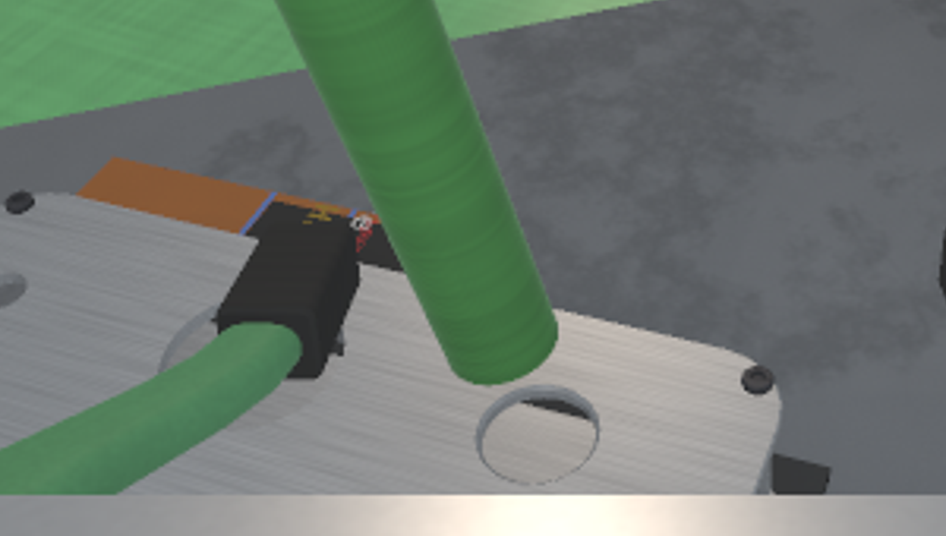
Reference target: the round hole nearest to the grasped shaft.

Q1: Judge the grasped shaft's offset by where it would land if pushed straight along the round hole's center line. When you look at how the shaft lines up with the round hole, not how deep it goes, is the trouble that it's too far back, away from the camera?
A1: Yes

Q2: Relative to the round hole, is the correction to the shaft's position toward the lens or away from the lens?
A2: Toward the lens

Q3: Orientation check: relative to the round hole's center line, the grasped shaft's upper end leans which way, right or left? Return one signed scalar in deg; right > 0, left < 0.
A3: -9.0

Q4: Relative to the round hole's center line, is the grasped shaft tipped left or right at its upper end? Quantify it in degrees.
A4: Left, 9.0°

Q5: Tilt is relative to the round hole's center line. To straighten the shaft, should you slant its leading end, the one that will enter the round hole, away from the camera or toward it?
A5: away

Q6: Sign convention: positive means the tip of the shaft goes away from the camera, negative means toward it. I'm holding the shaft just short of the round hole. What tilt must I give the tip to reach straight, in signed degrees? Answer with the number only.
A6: 3.8
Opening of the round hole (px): (537, 432)
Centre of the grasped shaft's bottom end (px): (502, 341)
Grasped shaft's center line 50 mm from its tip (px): (384, 67)
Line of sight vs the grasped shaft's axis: 47.2°
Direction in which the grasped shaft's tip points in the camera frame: [0.21, 0.71, 0.68]
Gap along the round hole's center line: 11.6 mm
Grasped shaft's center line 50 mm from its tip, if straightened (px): (449, 67)
